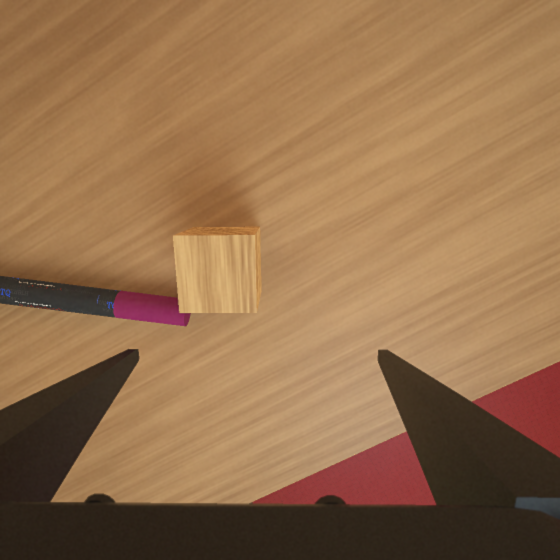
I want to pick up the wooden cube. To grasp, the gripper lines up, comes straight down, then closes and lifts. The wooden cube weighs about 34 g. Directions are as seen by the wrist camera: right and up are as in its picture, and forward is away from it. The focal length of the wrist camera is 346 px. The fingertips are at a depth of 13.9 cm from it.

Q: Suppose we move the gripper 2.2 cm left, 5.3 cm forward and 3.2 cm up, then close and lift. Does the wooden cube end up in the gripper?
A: Yes
